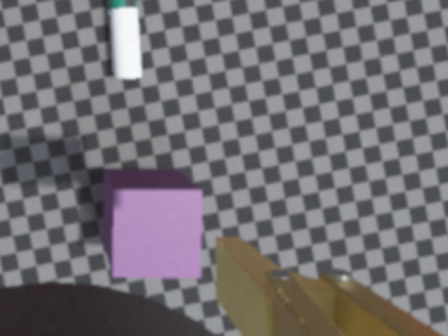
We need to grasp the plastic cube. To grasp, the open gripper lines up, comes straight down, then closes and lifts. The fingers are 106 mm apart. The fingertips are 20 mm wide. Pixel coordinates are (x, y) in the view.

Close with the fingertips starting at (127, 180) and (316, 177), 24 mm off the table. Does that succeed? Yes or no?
No
